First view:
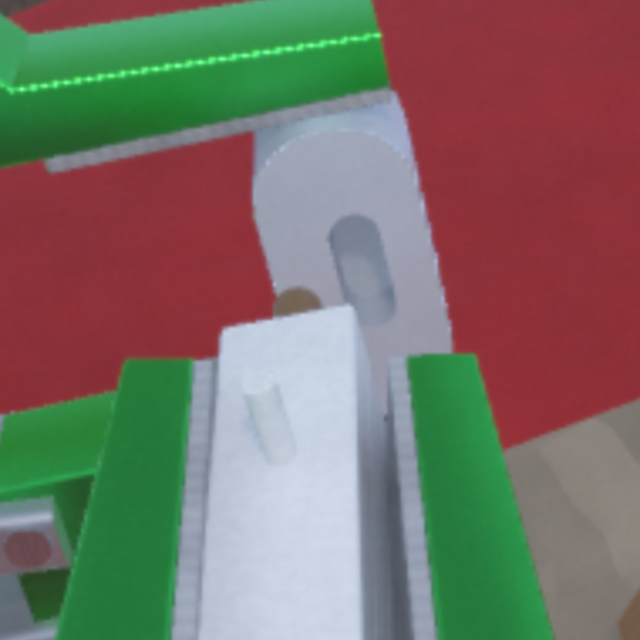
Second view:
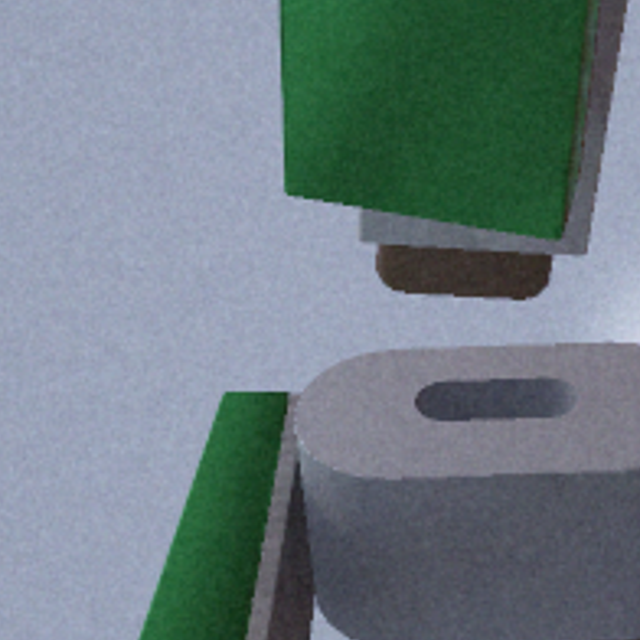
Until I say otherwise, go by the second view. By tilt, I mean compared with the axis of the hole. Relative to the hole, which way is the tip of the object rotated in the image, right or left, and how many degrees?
Left, 6 degrees
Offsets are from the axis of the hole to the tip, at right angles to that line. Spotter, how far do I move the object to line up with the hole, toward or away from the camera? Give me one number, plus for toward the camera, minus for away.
-5 mm
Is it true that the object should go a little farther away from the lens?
Yes
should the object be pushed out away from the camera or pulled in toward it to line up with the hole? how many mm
pushed out away from the camera, 5 mm
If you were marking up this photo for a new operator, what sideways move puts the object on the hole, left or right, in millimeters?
Right, 2 mm
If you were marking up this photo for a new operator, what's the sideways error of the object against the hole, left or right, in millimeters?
Left, 2 mm
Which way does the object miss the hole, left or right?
left
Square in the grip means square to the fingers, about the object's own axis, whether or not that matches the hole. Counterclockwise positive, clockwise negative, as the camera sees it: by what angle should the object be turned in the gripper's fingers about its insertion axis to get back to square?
-13°
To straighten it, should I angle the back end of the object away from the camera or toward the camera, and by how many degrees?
Away from the camera, 3 degrees
